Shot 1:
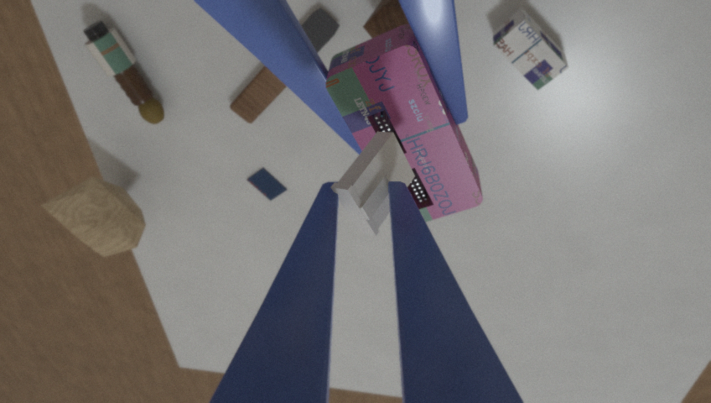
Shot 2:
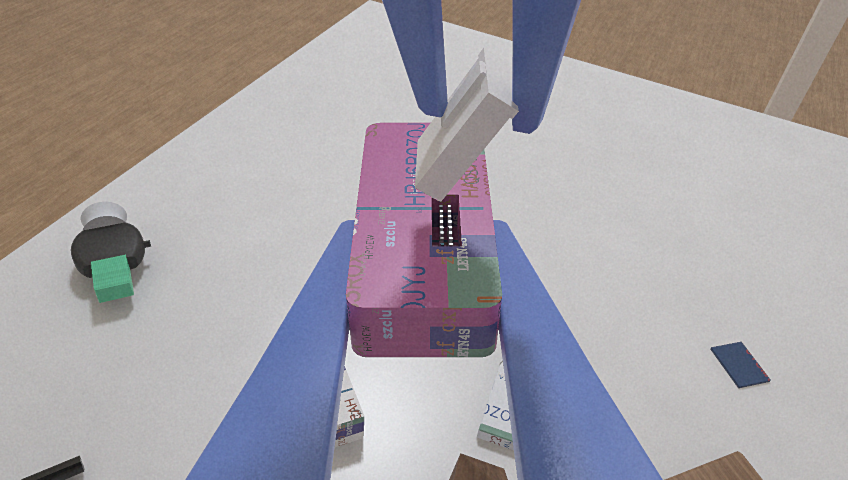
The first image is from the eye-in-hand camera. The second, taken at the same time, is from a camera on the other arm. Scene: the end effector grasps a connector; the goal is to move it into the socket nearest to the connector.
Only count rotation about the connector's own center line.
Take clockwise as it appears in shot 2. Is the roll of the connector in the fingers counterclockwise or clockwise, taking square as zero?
counterclockwise
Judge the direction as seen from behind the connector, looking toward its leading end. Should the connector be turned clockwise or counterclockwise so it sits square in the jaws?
clockwise
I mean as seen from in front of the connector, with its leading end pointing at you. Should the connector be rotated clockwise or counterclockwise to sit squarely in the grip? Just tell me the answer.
counterclockwise
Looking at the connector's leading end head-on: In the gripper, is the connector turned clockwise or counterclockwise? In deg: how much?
29° clockwise
